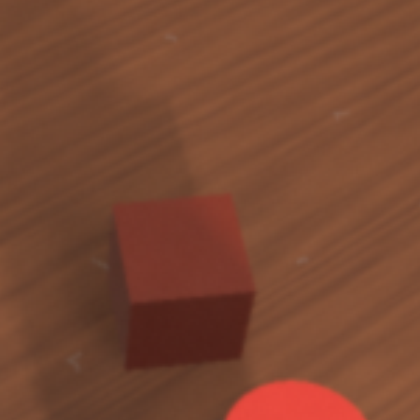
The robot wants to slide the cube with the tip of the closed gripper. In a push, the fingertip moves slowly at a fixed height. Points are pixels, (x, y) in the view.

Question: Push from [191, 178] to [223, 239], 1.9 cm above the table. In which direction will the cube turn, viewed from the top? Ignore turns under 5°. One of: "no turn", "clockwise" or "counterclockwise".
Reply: clockwise

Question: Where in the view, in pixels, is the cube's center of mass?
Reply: [177, 282]

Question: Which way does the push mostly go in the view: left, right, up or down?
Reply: down
